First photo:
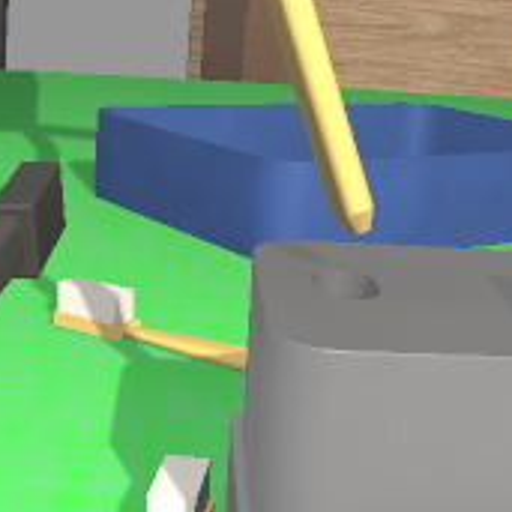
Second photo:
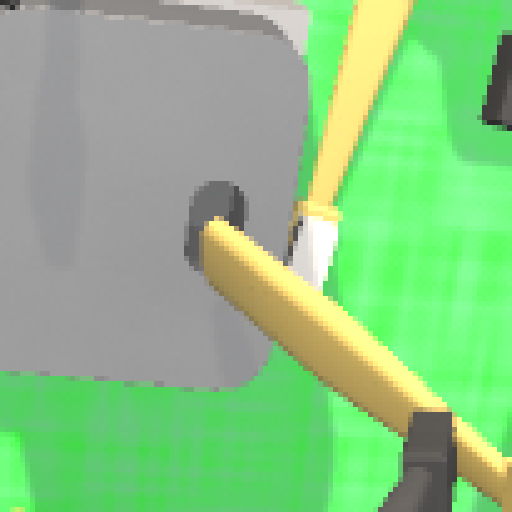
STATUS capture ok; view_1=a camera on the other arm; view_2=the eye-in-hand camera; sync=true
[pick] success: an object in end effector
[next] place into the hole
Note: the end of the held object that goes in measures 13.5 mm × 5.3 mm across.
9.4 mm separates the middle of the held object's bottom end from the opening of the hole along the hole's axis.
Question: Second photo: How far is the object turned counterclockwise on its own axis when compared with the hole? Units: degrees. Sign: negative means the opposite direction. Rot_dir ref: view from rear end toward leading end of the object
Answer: +10
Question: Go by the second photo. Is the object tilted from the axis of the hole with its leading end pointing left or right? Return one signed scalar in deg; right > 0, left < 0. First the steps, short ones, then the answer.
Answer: Leading end at (209, 247)
50 mm back along its center line: (331, 346)
If it were straight, that would be at (222, 338)
The difference has a component of 107.3 px right
At about 6.41 px/mm, that's 107.3 / 6.41 = 16.7 mm
Its rear end leans asin(16.7 / 50) = 20° that way, so its leading end points left
Answer: -20
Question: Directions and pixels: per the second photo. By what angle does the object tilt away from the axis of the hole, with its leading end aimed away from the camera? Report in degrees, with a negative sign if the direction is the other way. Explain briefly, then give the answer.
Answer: Leading end at (209, 247)
50 mm back along its center line: (331, 346)
If it were straight, that would be at (222, 338)
The difference has a component of 34.6 px away from the camera
At about 6.08 px/mm, that's 34.6 / 6.08 = 5.7 mm
Its rear end leans asin(5.7 / 50) = 7° that way, so its leading end points toward the camera
Answer: -7
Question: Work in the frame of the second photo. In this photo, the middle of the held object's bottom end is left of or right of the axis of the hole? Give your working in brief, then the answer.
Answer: Leading end at (209, 247), hole at (215, 228)
Gap along the axis ≈ 9.4 mm
Pushed straight in, it lands at (207, 233)
Its miss has a component of 9.1 px left
Scale that way ≈ 5.12 px/mm
Offset = 9.1 / 5.12 = 1.8 mm
Answer: Left
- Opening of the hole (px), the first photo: (345, 284)
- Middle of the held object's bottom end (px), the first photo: (357, 229)
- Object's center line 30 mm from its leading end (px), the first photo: (306, 58)
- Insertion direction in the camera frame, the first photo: [-0.08, 0.98, 0.16]
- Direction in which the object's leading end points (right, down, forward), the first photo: [0.28, 0.94, 0.18]
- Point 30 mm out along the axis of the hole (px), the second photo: (223, 274)
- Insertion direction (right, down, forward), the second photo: [-0.27, -0.39, 0.88]
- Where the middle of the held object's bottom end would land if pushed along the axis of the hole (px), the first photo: (353, 283)
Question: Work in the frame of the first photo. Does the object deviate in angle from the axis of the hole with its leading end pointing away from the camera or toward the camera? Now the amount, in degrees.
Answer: Away, 2 degrees
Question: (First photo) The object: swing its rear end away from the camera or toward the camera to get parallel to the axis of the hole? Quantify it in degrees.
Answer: Away, 2 degrees
